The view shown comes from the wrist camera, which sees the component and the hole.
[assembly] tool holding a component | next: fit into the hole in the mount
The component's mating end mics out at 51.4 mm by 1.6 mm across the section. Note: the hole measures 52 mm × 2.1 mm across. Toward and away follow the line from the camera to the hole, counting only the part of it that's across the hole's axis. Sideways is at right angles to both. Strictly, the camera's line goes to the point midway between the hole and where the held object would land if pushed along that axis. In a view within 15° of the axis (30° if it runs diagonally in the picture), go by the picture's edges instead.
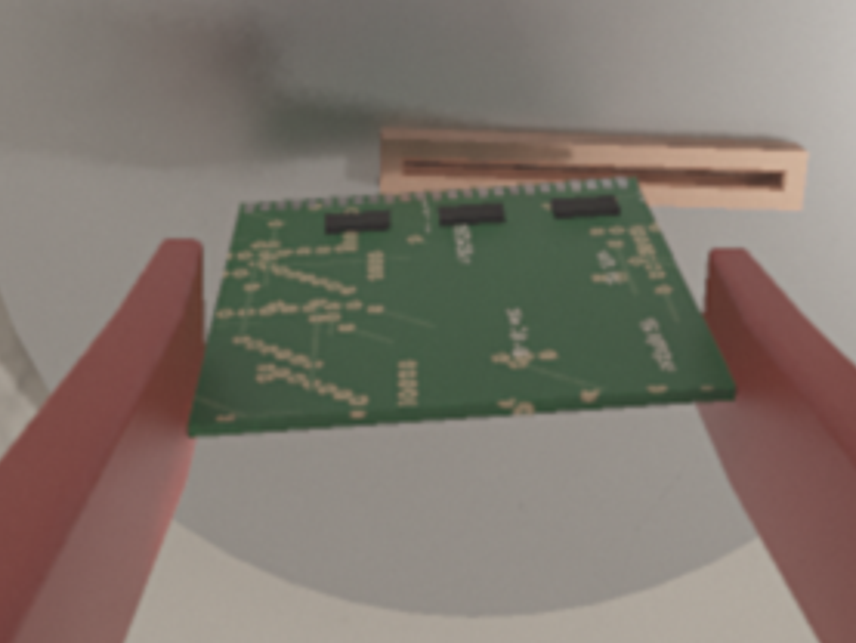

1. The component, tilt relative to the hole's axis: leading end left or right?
right

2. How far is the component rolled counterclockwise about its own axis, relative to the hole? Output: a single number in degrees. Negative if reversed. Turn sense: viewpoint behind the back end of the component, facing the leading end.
6.0

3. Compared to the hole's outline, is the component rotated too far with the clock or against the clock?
against

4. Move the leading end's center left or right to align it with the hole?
right

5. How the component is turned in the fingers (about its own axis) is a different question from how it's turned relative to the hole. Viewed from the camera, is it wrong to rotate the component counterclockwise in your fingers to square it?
Yes

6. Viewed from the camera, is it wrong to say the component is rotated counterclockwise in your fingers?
No

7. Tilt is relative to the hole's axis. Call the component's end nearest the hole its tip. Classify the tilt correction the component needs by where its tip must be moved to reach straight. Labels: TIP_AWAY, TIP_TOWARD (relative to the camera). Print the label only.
TIP_AWAY

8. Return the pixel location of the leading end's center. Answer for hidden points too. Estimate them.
(438, 195)

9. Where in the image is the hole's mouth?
(594, 174)

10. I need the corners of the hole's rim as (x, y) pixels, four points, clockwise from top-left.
(404, 161), (783, 173), (781, 188), (404, 176)

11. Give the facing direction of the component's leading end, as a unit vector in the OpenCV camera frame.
[-0.04, -0.36, 0.93]

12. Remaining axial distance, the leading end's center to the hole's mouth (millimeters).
9 mm

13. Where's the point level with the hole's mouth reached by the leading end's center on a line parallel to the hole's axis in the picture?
(435, 178)

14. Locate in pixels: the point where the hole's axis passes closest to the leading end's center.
(604, 191)

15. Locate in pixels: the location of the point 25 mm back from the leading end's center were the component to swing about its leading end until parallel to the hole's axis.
(449, 250)
